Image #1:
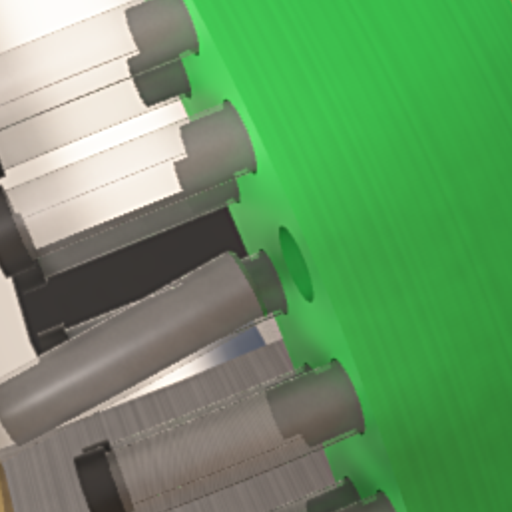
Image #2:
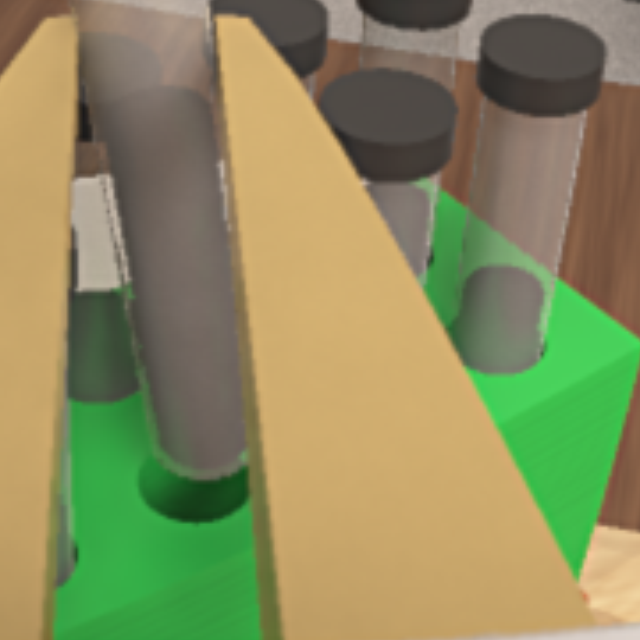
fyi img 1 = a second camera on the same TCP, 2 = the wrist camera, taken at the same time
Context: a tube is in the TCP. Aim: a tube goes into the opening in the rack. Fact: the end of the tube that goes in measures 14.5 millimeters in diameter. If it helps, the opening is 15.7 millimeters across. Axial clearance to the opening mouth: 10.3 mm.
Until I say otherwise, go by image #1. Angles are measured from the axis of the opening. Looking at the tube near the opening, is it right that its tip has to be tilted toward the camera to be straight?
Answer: No
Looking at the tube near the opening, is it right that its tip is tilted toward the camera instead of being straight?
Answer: Yes
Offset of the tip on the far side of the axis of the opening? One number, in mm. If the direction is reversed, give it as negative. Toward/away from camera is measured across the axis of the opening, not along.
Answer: -3.0
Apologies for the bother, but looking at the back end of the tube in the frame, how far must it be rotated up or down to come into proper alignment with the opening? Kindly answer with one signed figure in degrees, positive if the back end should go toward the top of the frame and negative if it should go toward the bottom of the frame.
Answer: +7°
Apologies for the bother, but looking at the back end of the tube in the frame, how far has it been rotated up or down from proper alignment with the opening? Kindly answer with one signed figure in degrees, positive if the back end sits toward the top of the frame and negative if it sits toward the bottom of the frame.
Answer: -7°
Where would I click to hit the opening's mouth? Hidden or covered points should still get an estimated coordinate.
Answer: [295, 264]
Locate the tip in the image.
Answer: [249, 283]
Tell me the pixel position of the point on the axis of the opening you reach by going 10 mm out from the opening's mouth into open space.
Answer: [248, 283]
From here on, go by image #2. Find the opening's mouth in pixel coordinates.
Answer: [195, 481]
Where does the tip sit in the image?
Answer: [207, 443]
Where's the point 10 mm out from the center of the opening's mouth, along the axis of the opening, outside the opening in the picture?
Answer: [197, 430]
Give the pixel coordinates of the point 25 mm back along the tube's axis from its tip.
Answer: [185, 302]
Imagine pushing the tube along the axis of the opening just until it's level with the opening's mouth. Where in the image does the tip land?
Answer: [205, 495]
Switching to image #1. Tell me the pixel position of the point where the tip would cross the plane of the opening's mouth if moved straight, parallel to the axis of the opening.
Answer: [299, 263]
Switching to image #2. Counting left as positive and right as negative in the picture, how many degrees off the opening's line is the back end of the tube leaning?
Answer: 8°
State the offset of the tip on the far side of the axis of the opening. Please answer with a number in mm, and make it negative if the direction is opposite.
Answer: -2.6
